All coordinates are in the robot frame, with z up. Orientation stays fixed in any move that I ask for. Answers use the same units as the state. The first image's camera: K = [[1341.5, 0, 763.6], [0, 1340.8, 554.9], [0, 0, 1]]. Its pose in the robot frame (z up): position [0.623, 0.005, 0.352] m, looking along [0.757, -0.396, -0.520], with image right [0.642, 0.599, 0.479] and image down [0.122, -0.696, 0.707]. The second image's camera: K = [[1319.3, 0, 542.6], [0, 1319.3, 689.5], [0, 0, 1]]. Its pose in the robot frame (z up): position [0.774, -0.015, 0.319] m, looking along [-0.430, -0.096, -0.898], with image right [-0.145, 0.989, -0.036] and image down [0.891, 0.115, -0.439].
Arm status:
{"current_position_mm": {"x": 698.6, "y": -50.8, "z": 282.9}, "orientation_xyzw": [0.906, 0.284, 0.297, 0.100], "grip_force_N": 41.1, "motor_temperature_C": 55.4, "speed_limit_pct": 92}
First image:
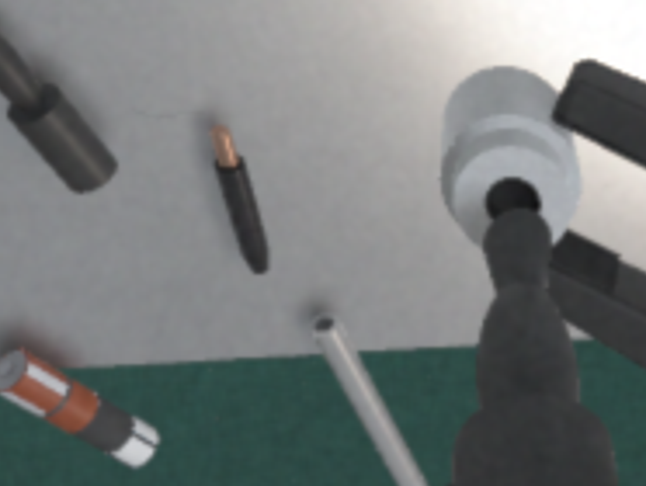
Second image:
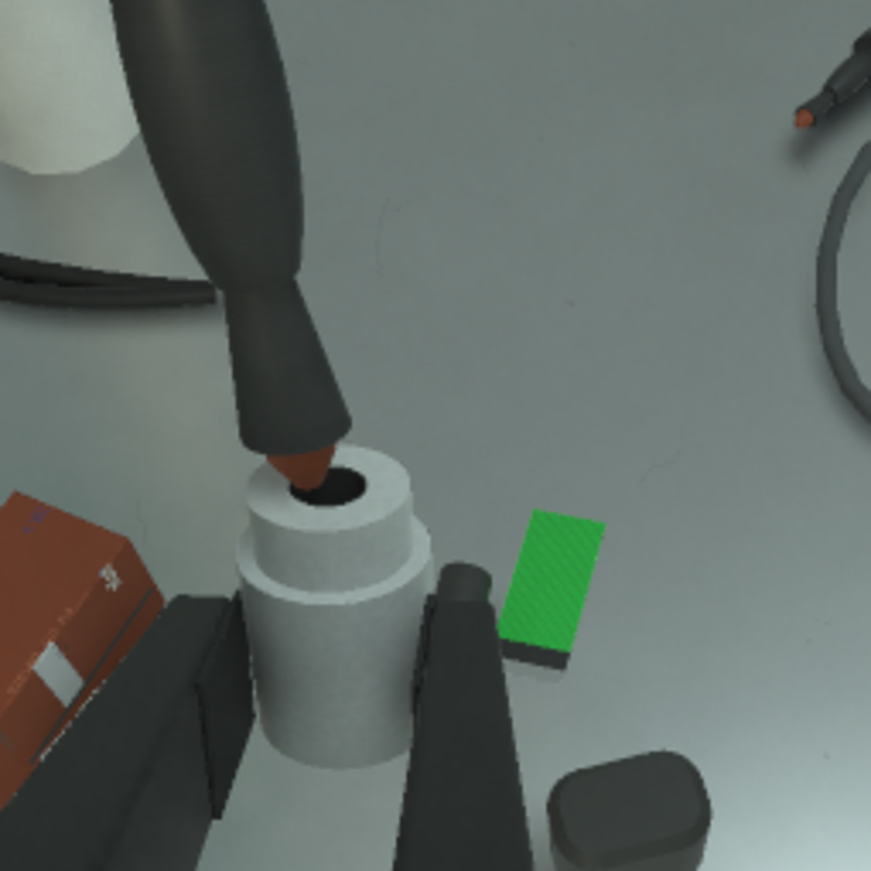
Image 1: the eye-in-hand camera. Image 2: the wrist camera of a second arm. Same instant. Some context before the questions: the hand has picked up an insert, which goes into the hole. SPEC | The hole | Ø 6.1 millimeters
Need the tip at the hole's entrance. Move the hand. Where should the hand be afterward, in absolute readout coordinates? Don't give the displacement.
{"x": 698.0, "y": -49.6, "z": 281.7}
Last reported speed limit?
92%
